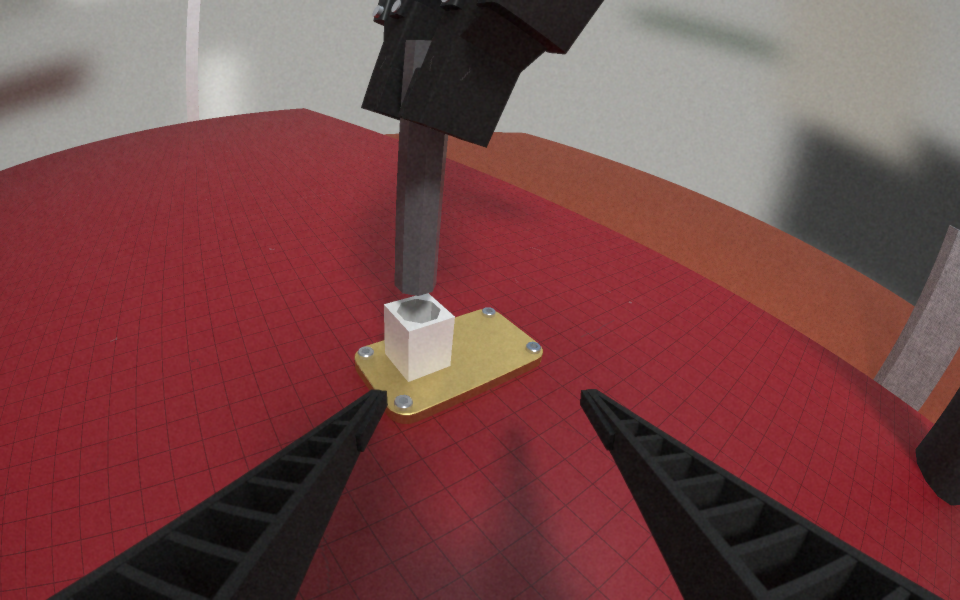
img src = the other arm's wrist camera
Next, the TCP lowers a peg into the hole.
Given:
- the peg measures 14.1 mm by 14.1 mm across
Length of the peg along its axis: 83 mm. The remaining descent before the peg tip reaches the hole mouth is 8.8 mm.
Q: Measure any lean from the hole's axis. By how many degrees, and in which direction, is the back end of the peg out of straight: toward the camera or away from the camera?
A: 2.2°, toward the camera
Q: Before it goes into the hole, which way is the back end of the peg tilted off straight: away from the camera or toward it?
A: The back end is tilted 2.2° toward the camera.
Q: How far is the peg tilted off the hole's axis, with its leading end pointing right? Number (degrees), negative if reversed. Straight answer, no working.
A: 0.1
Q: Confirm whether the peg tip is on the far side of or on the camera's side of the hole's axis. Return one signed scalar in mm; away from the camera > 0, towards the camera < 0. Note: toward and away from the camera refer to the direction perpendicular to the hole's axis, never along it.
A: 3.7
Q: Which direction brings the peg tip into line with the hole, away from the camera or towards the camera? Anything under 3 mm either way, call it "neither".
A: towards
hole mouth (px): (418, 310)
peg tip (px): (415, 284)
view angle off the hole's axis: 56.4°
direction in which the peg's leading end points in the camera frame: [-0.11, 0.84, 0.53]
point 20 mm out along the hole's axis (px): (421, 261)
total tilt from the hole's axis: 2.2°
